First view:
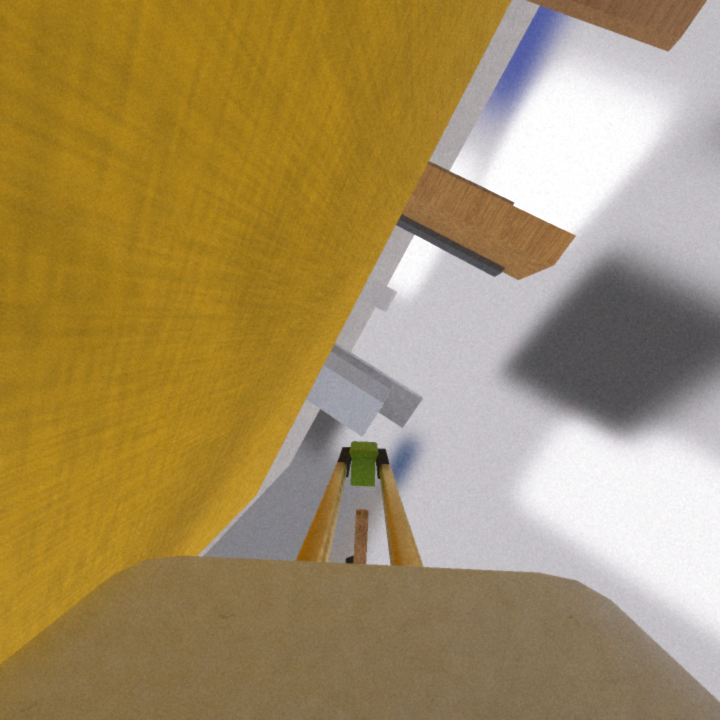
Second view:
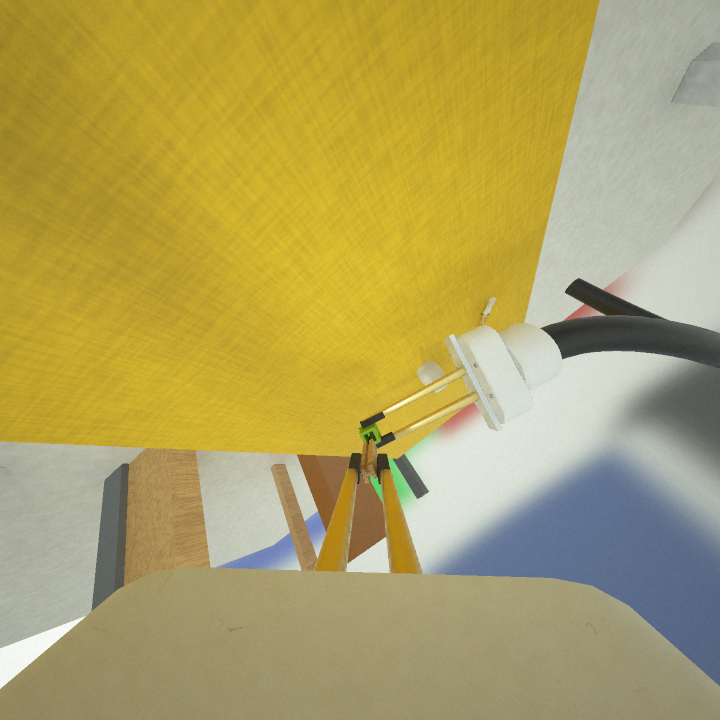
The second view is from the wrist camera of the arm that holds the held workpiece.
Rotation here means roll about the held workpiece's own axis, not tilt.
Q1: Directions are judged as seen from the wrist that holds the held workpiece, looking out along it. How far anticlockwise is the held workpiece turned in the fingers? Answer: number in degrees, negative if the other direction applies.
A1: +27

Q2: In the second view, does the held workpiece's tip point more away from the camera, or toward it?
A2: Away

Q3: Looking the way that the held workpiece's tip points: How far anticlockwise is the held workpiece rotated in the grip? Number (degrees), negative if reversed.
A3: +27

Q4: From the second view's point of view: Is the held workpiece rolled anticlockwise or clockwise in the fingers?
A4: Anticlockwise

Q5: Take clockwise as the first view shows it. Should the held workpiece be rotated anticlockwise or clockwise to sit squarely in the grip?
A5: Anticlockwise

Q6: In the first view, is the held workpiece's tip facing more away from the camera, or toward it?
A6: Toward
